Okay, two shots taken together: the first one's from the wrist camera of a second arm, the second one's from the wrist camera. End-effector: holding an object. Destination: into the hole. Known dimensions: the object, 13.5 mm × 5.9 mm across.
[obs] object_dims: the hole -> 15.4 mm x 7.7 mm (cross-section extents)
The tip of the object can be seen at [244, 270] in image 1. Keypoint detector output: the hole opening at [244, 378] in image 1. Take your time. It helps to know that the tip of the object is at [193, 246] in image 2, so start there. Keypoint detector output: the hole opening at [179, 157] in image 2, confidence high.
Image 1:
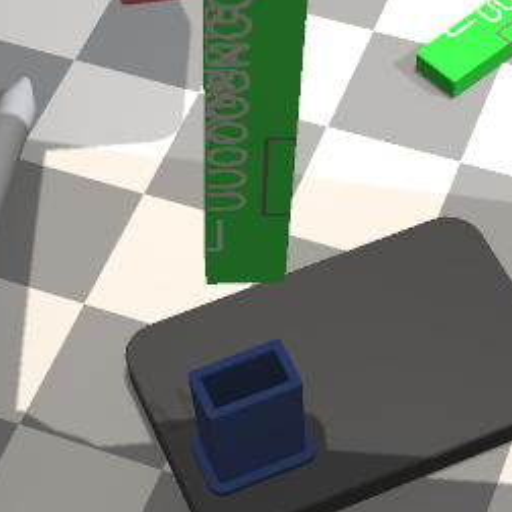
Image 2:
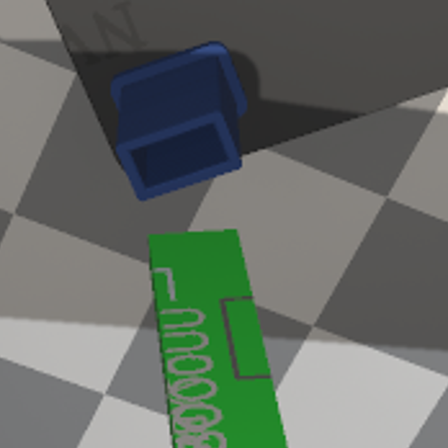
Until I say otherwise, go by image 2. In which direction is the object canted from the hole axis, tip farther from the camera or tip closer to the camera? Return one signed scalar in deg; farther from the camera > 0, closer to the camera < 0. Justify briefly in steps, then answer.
Tip at [193, 246]
30 mm back along its center line: [213, 365]
If it were straight, that would be at [195, 359]
The difference has a component of 6.6 px farther from the camera
At about 6.19 px/mm, that's 6.6 / 6.19 = 1.1 mm
Its tail end leans asin(1.1 / 30) = 2° that way, so its tip points closer to the camera
=> -2
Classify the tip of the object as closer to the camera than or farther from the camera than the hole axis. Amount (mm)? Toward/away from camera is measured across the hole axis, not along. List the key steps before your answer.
Image 2: tip at [193, 246], hole at [179, 157]
Image 1: tip at [244, 270], hole at [244, 378]
Let g be the gap along the axis, d the offset away from image 2's camera, and s the offset to the right in image 2
s ≈ 2.1 mm
In image 2 it looks 13.7 mm out along the axis: 0.45 g + 0.9 d - 0.01 s = 13.7
In image 1 it looks 18.4 mm out along the axis: 0.55 g - 0.84 d - 0.04 s = 18.4
Solving: g = 32.3 mm, d = -0.9 mm
=> Closer, 0.9 mm
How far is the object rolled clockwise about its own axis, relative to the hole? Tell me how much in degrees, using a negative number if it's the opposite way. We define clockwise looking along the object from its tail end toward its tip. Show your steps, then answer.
Across its tip, its midline runs from [148, 249] to [237, 244]
Matched to the hole, that would run from [151, 262] to [234, 231]
So it's rolled about 19° clockwise
=> +19
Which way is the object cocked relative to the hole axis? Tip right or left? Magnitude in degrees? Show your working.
Tip at [193, 246]
30 mm back along its center line: [213, 365]
If it were straight, that would be at [195, 359]
The difference has a component of 18.8 px right
At about 7.46 px/mm, that's 18.8 / 7.46 = 2.5 mm
Its tail end leans asin(2.5 / 30) = 5° that way, so its tip points left
=> Left, 5°
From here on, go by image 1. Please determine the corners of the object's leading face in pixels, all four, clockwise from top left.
[204, 257], [282, 254], [285, 282], [206, 285]
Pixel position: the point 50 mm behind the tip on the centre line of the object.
[252, 62]
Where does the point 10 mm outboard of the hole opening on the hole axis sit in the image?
[241, 348]
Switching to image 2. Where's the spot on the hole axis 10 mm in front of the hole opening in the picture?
[179, 184]
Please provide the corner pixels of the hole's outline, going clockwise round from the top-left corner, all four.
[129, 152], [213, 124], [228, 162], [145, 189]
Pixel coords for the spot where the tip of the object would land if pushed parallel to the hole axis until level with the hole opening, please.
[191, 152]
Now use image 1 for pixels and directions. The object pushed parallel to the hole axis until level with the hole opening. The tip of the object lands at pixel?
[255, 373]
